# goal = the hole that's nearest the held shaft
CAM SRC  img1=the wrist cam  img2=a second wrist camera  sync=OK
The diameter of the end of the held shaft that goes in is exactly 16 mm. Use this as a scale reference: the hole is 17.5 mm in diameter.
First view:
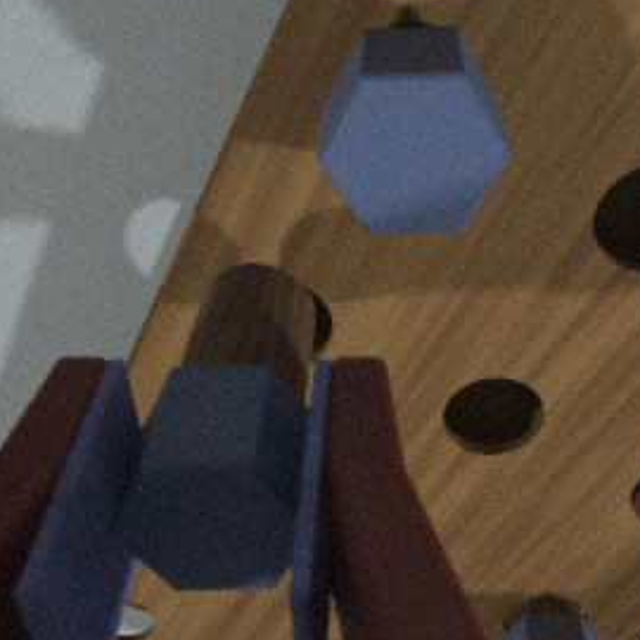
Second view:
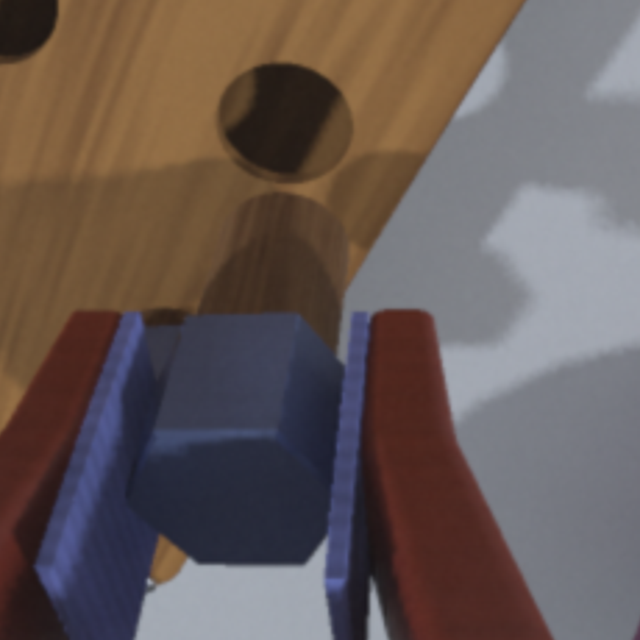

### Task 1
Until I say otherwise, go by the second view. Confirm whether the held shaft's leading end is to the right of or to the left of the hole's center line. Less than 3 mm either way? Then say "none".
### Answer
right
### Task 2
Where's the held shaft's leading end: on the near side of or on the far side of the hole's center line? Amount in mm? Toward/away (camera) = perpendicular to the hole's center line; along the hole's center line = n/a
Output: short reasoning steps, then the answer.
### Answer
The second view: leading end at [284, 247], hole at [283, 125]
The first view: leading end at [258, 312], hole at [278, 326]
Let g be the gap along the axis, d the offset away from the second view's camera, and s the offset to the right in the second view
s ≈ 3.6 mm
In the second view it looks 14.4 mm out along the axis: 0.49 g + 0.87 d - 0.02 s = 14.4
In the first view it looks -1.4 mm out along the axis: 0.59 g - 0.81 d - 0.05 s = -1.4
Solving: g = 11.7 mm, d = 10.0 mm
Final answer: 10.0 mm to the far side
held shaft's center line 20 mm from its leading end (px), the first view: [238, 404]
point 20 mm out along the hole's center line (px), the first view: [263, 408]
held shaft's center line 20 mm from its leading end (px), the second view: [261, 356]
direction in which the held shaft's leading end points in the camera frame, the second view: [0.00, -0.64, 0.77]
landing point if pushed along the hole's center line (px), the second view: [295, 196]
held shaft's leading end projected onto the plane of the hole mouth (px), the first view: [268, 268]
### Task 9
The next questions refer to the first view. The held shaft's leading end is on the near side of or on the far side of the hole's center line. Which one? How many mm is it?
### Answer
10.1 mm to the near side
